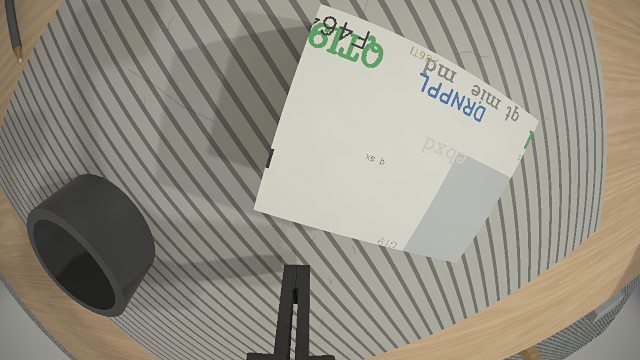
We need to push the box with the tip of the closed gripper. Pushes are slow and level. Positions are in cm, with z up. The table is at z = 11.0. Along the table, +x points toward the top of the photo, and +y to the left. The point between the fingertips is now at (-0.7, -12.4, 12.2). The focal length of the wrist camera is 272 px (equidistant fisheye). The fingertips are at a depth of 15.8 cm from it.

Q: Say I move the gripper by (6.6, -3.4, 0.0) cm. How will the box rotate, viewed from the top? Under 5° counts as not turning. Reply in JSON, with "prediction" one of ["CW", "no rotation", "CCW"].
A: {"prediction": "no rotation"}

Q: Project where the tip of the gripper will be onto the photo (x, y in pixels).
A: (363, 170)

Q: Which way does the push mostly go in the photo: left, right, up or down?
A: up

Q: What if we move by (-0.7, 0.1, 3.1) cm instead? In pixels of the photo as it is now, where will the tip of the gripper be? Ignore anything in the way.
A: (294, 320)

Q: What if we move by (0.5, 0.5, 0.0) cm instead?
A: (288, 266)
